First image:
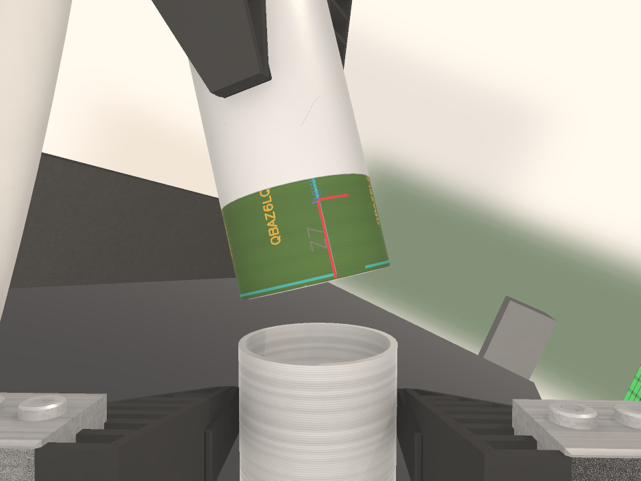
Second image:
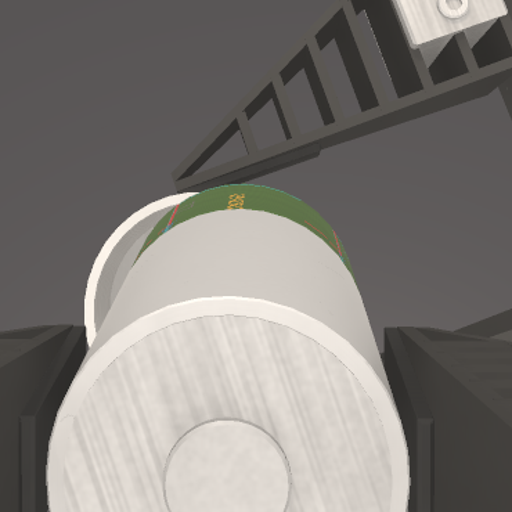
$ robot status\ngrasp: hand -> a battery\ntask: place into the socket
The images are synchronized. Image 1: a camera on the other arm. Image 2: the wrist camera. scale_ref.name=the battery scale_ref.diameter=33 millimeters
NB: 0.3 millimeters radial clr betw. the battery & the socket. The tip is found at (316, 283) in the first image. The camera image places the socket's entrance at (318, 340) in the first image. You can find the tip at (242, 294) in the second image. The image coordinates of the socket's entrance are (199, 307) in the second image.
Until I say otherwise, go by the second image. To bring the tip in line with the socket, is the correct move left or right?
Left
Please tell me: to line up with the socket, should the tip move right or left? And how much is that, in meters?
Left, 0.007 m
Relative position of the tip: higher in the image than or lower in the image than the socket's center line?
Higher
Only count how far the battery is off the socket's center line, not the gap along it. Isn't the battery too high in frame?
Yes
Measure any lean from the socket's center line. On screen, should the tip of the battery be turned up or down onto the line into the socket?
down
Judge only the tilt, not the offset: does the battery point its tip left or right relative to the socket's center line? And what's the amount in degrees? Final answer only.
Right, 2.6°
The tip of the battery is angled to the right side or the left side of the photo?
It is angled to the right side.
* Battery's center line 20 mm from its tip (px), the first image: (295, 194)
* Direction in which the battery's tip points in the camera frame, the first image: [0.22, 0.97, -0.06]
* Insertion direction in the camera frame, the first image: [0.00, 1.00, 0.07]
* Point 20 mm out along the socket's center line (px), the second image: (196, 310)
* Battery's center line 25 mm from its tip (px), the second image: (238, 349)
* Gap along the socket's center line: 0.015 m
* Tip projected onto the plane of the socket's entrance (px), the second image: (240, 293)
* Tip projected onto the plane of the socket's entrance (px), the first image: (316, 349)
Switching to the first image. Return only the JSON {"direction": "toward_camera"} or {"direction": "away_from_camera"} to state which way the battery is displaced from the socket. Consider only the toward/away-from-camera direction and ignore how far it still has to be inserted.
{"direction": "toward_camera"}
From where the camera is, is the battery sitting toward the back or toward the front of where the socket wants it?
front
